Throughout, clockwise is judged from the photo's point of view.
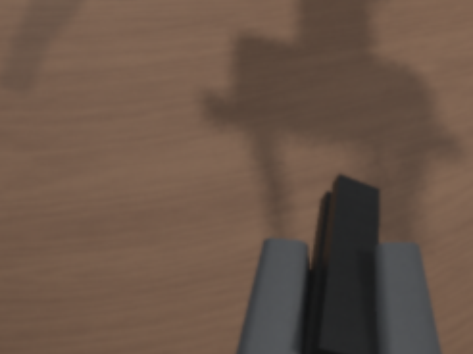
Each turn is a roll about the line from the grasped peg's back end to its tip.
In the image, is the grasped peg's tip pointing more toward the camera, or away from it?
Away

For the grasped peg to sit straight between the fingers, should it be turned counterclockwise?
Yes

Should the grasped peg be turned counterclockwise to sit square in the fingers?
Yes
